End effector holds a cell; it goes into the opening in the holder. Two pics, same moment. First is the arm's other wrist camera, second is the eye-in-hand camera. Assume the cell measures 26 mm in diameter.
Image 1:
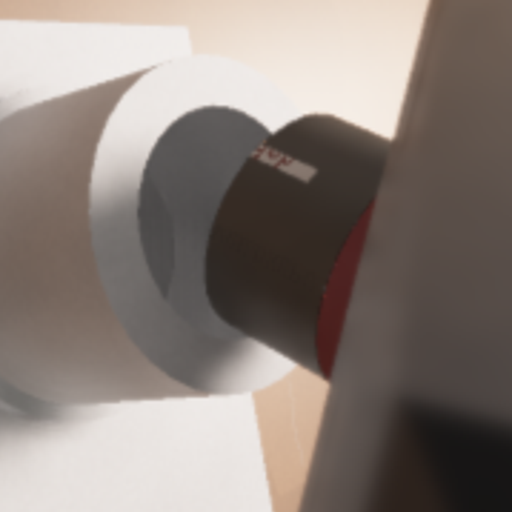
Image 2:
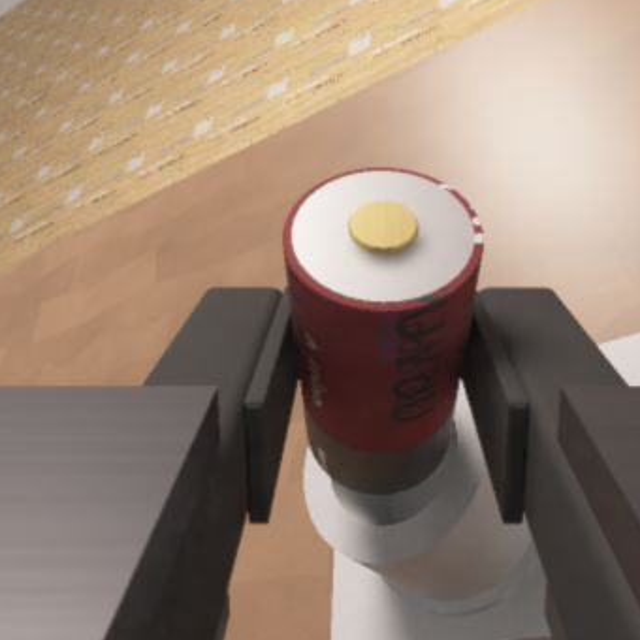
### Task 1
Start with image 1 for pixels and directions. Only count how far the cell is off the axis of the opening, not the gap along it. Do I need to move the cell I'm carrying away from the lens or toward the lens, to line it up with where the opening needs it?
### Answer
I need to move it toward the lens.

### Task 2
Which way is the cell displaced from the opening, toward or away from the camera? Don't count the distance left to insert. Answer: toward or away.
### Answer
away

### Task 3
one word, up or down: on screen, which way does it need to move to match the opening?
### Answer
up

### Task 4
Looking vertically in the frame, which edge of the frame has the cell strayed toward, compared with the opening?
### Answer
The bottom edge

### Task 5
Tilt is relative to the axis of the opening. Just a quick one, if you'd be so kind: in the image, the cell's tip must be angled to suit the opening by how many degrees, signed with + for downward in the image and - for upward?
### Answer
+30°

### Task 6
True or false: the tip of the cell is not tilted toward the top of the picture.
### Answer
False

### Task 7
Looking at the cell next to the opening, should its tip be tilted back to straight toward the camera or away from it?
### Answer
Its tip should be tilted back away from the camera.

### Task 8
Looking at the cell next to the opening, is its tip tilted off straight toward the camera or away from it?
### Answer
Its tip is tilted off toward the camera.
